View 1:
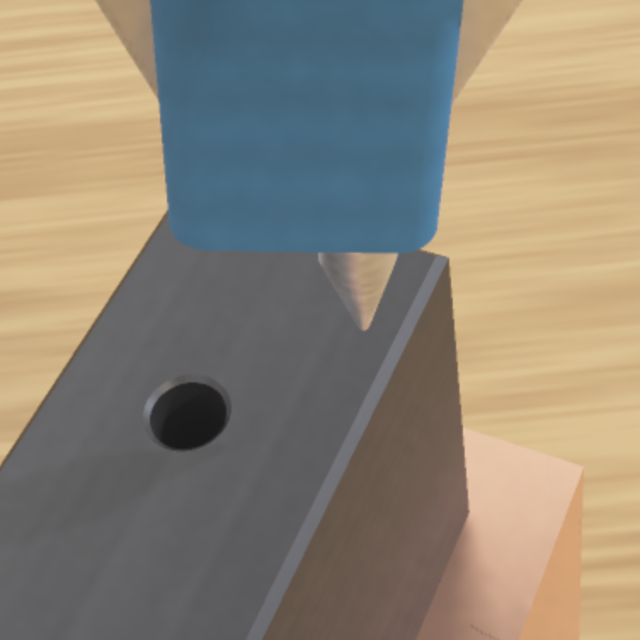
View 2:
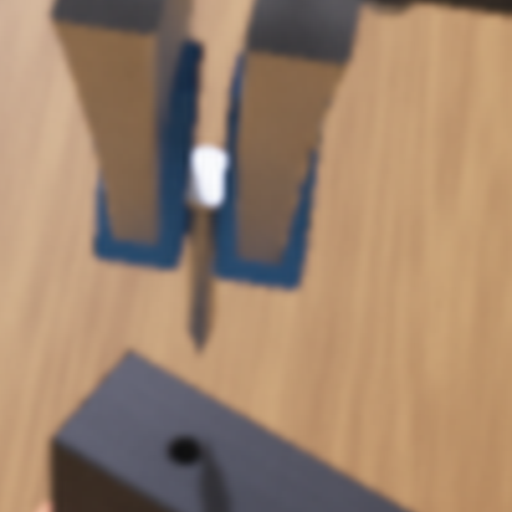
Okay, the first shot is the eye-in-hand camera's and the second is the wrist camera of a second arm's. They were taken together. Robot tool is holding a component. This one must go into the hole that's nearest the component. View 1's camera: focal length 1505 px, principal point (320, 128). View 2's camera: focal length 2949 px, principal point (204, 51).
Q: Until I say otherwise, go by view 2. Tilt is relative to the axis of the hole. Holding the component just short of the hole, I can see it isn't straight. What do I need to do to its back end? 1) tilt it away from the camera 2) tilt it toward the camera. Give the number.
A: 2
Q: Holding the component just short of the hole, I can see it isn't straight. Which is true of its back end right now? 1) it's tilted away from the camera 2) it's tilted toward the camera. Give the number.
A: 1
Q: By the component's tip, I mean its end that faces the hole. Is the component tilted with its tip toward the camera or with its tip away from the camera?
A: It's tilted 3° with its tip toward the camera.
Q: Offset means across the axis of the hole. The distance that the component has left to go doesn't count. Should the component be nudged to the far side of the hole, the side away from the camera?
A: No
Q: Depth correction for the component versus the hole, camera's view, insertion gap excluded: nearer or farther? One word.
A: nearer
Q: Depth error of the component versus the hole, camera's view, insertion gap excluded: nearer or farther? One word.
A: farther
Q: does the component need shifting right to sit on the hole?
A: no
